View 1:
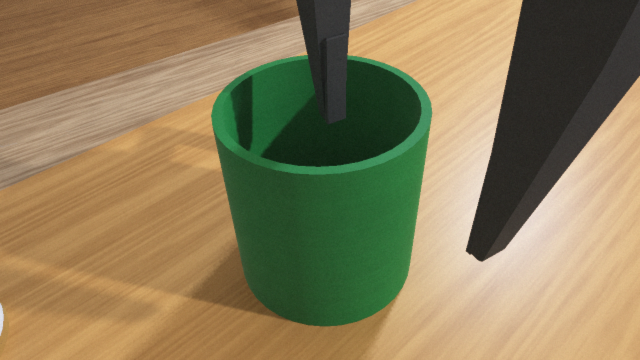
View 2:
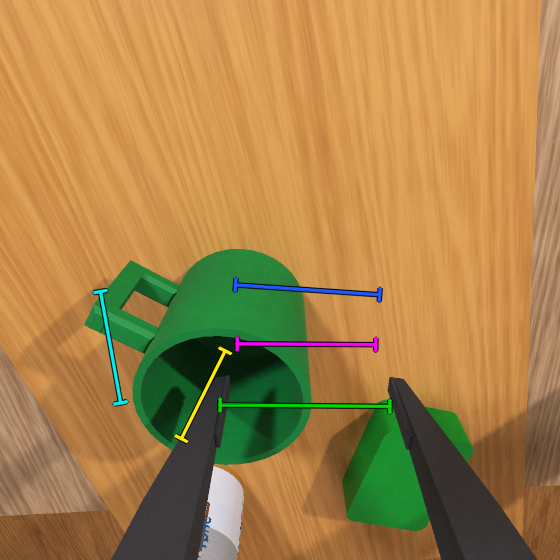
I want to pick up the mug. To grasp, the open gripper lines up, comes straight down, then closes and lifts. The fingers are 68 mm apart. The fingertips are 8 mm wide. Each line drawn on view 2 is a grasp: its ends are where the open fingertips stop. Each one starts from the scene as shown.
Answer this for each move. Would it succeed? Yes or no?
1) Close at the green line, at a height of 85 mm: No
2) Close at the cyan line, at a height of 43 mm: No
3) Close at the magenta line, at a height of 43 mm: Yes
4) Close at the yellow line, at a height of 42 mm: Yes
